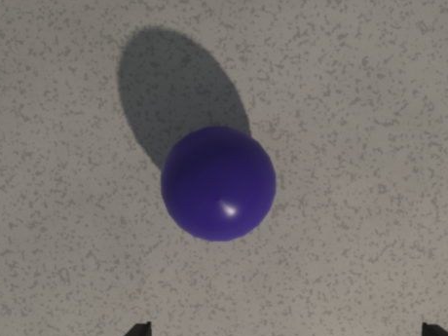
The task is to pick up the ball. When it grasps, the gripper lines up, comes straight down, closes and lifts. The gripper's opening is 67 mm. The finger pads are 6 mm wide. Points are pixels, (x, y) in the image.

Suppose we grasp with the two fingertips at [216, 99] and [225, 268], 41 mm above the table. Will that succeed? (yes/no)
no
